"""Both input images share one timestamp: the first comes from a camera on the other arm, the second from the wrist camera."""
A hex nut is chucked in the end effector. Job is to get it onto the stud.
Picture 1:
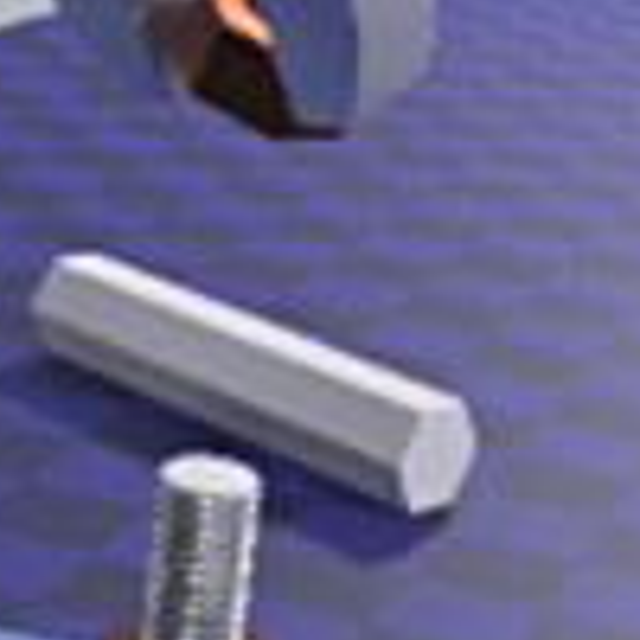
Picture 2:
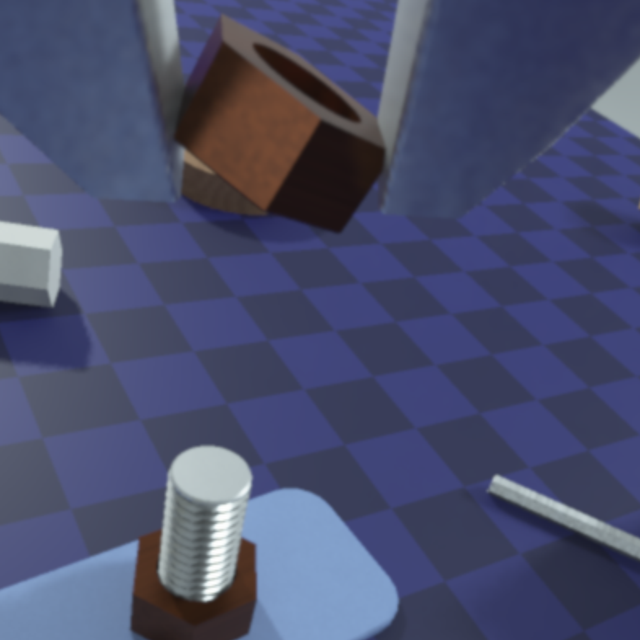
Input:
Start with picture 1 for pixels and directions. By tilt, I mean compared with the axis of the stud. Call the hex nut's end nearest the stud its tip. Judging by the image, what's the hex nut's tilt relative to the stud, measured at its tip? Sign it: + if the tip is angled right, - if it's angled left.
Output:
-19°
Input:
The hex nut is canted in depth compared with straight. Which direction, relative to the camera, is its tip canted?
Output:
Away from the camera
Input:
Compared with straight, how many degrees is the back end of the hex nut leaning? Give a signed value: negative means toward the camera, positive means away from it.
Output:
-12°
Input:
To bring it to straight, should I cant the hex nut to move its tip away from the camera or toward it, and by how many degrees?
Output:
Tip toward the camera, 12°
